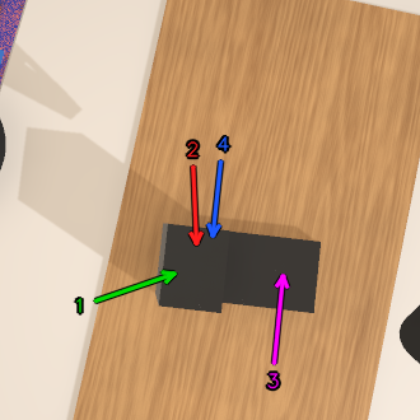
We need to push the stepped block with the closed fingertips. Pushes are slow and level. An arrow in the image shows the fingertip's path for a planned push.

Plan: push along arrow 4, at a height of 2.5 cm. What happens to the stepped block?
It slides along with almost no turn.
